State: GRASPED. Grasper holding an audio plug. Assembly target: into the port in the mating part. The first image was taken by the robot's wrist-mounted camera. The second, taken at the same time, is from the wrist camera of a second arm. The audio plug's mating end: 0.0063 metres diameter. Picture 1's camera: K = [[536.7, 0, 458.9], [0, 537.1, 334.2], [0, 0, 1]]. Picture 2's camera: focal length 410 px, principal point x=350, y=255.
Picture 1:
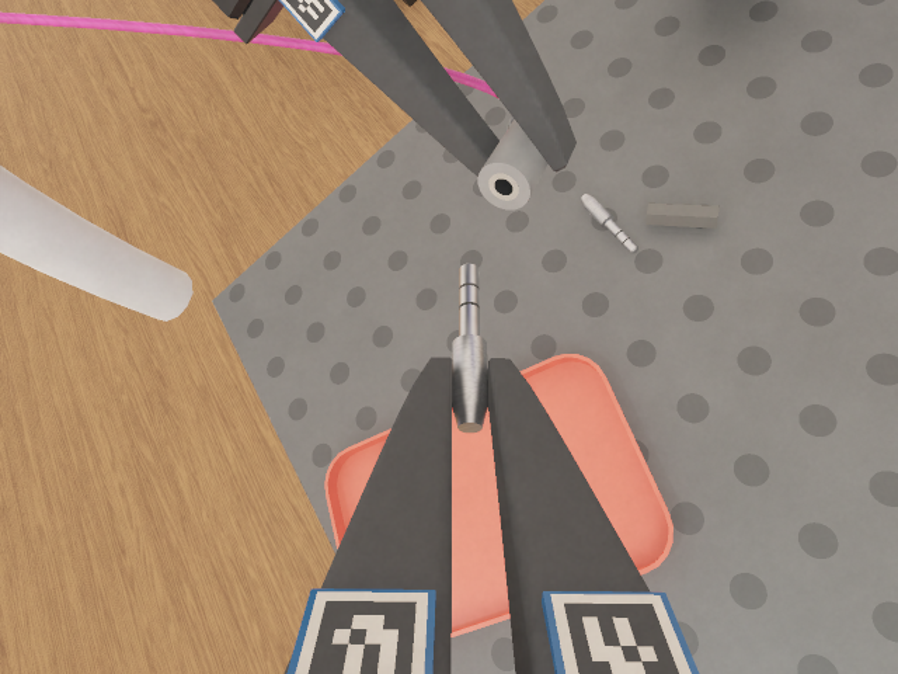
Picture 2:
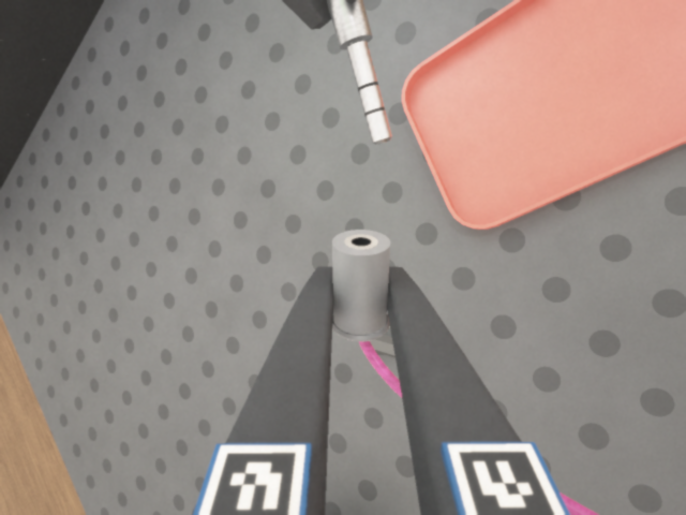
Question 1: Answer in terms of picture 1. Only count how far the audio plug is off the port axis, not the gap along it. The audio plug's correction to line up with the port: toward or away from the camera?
Toward
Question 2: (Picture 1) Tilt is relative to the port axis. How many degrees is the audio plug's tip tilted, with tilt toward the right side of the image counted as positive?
-22°
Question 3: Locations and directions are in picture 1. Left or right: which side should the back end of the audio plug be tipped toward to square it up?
Left
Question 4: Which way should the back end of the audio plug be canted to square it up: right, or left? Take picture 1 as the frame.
It should be canted left.
